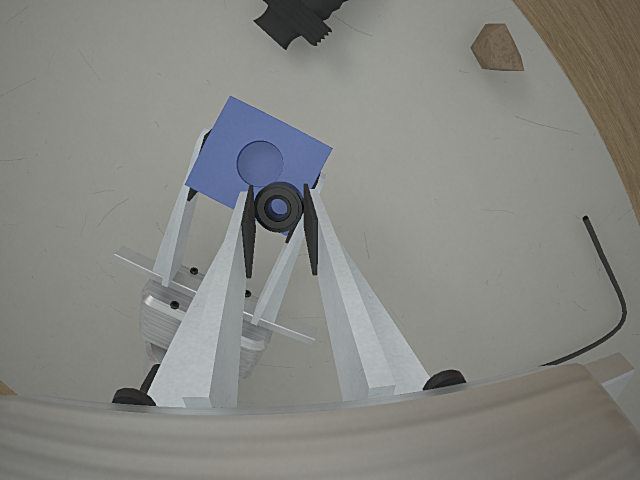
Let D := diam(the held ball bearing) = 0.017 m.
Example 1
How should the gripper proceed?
Tilt the held ball bearing's tail end 10° right and 5° up in the image, pivoting on its leading end. Shift the held ball bearing 7.5 mm left and 14.9 mm up in the image. Then slide it straight in.

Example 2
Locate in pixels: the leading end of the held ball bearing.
(280, 205)

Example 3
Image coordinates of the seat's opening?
(259, 163)

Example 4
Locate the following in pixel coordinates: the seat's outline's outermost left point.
(236, 164)

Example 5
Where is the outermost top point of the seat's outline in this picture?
(259, 140)

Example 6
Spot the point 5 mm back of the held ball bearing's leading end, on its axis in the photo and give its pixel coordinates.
(278, 207)

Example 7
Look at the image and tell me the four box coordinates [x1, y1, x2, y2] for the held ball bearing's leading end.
[257, 181, 304, 228]

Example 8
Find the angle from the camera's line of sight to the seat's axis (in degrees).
3

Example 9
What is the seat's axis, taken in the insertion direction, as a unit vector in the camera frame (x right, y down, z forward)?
[-0.12, -0.19, 0.98]

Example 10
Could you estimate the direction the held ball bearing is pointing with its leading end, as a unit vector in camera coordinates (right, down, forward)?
[0.05, -0.27, 0.96]

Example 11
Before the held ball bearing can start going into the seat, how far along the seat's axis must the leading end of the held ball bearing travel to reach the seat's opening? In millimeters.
Can't tell exactly when looking along the axis: about 6 to 21 mm. A look from the side would help.

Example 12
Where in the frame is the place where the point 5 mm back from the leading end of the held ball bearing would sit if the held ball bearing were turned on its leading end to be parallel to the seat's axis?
(280, 206)

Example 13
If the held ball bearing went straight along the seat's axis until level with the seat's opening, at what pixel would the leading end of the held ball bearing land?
(280, 203)
